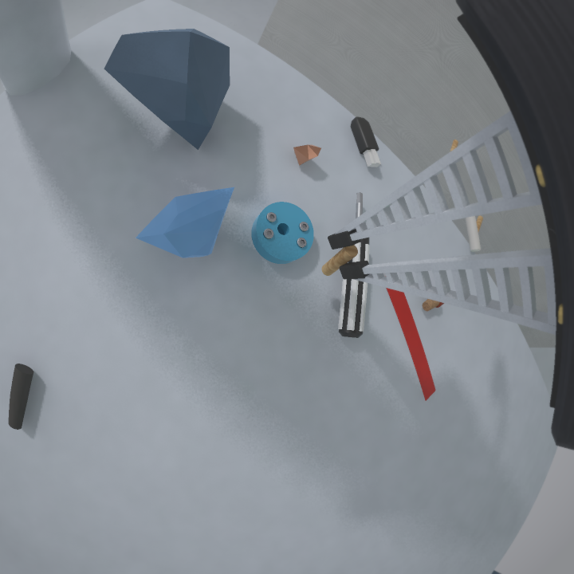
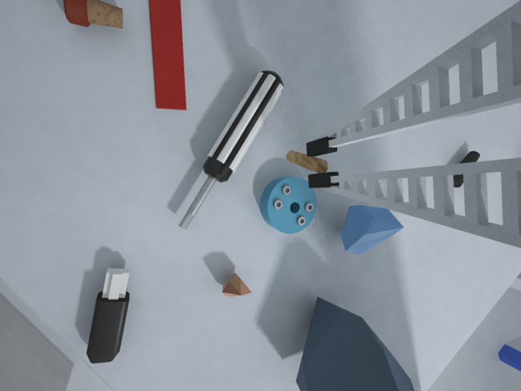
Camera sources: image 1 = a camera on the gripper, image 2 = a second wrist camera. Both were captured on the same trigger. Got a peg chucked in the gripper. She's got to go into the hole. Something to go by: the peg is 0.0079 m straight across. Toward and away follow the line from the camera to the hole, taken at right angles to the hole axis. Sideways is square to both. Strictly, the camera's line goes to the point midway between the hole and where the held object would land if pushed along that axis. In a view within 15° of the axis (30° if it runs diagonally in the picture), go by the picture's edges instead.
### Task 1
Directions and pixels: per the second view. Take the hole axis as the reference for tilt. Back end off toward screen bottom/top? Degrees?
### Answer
Toward screen bottom, 11°

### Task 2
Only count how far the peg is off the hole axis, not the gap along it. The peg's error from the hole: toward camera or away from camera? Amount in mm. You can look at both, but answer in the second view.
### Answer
Toward camera, 16 mm.

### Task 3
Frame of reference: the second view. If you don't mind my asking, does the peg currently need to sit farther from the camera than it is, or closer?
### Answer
farther

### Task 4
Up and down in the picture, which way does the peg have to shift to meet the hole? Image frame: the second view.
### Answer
Down

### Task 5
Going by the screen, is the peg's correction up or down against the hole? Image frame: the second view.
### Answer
The correction is down on the screen.
